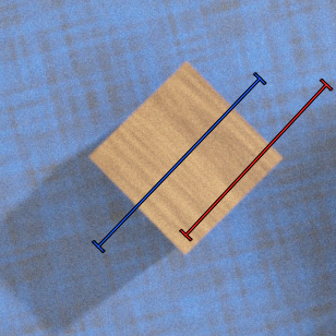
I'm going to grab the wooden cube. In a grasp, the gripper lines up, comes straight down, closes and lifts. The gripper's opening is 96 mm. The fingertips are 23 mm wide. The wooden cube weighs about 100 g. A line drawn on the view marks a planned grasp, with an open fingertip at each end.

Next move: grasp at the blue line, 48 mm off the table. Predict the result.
It's held firmly, and lifts cleanly.
